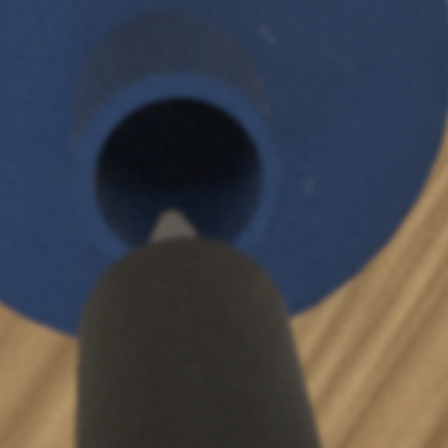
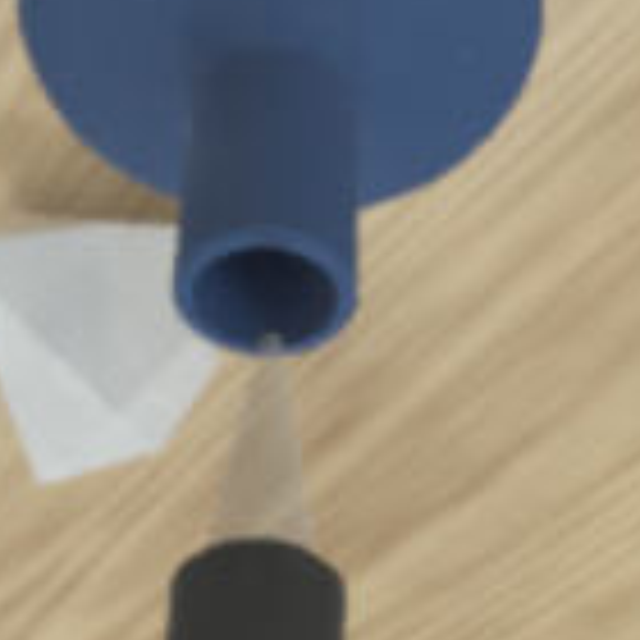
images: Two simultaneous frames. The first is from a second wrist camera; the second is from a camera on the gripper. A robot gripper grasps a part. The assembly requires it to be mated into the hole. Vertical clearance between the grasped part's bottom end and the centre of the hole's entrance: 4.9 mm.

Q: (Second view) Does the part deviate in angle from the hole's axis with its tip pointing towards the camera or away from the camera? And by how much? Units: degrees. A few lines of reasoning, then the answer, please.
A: If it were straight, the part would be seen about 48° from end-on
It's seen about 48° from end-on
Its tail end leans 48 - 48 = 0°
Answer: 0 degrees
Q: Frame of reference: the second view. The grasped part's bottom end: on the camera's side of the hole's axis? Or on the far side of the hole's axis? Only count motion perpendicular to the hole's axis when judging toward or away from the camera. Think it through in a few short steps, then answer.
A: The second view: tip at [270, 340], hole at [264, 299]
The first view: tip at [172, 223], hole at [178, 179]
Let g be the gap along the axis, d the offset away from the second view's camera, and s the offset to the right in the second view
s ≈ 0.5 mm
In the second view it looks 2.7 mm out along the axis: 0.73 g + 0.68 d = 2.7
In the first view it looks 2.4 mm out along the axis: 0.27 g - 0.95 d - 0.13 s = 2.4
Solving: g = 4.8 mm, d = -1.2 mm
Answer: camera's side
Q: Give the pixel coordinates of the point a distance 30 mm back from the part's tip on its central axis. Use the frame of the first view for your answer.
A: [193, 417]
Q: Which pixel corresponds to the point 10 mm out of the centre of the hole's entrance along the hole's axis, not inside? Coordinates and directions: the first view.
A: [184, 227]
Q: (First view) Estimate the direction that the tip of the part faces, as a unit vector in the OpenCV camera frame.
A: [-0.05, -0.11, 0.99]
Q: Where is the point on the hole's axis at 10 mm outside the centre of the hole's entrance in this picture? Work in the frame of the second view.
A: [258, 410]
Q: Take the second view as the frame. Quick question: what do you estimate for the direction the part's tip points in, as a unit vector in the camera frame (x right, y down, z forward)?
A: [0.05, -0.79, 0.61]
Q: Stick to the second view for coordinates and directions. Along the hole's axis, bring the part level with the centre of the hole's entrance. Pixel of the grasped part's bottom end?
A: [273, 287]
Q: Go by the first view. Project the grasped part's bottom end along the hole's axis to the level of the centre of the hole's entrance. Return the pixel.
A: [169, 200]
